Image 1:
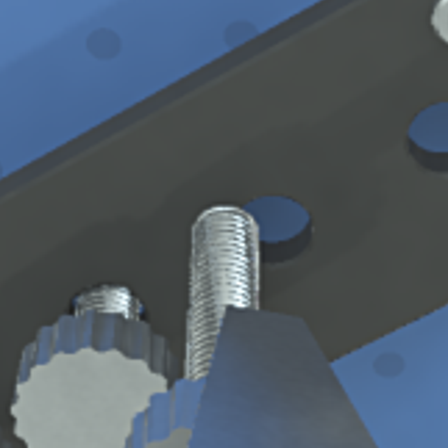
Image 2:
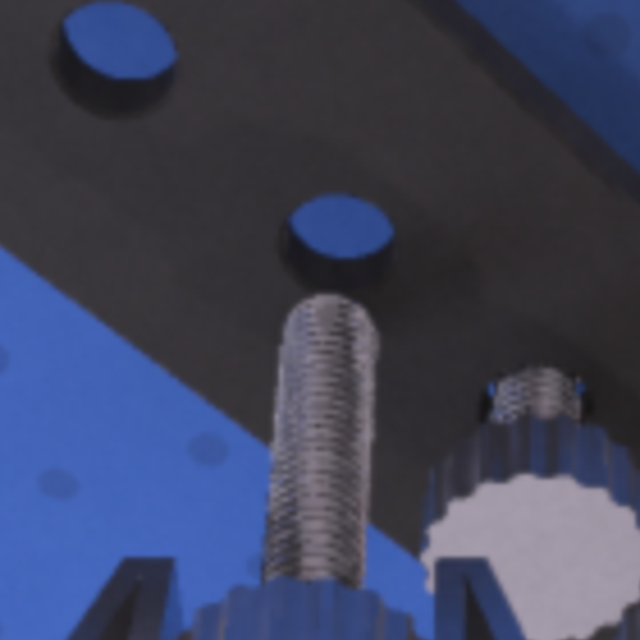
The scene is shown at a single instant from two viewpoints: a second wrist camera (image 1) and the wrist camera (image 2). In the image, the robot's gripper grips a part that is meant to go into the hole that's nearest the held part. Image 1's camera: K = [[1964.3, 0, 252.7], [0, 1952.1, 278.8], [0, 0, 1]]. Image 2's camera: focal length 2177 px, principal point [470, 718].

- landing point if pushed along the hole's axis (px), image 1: [225, 217]
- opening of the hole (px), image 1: [272, 232]
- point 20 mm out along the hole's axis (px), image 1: [275, 360]
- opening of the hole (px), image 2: [339, 247]
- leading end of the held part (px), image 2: [330, 331]
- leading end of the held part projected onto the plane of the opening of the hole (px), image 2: [333, 306]
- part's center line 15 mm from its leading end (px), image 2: [319, 486]

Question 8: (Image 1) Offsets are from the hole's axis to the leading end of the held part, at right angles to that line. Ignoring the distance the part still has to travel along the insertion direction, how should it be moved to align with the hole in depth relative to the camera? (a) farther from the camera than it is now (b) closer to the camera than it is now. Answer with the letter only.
a

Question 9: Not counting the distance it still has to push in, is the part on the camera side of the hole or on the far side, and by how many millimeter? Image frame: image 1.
On the camera side, 1.6 mm.
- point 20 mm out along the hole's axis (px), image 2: [318, 453]
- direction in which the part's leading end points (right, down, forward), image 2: [0.00, -0.72, 0.69]
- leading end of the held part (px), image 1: [225, 232]
